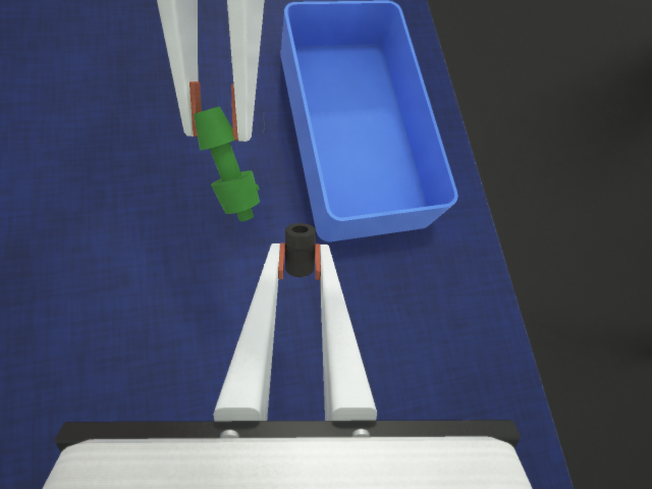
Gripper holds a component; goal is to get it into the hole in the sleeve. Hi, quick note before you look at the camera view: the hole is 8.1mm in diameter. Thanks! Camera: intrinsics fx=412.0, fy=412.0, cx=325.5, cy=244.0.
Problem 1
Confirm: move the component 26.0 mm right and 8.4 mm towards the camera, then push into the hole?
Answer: No. Swing the component's back end 16.9° right and 7.4° towards the camera, pivoting on its leading end. Then make that move, and guide it straight in.
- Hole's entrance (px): (300, 229)
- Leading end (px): (246, 218)
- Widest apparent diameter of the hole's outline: 17 px
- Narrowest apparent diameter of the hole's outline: 7 px
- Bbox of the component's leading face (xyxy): [239, 215, 254, 221]
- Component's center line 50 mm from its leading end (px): (209, 117)
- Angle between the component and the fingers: 18.6°
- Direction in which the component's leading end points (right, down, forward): [0.27, 0.89, 0.37]
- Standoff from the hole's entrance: 2.5 mm
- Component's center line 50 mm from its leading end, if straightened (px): (240, 114)
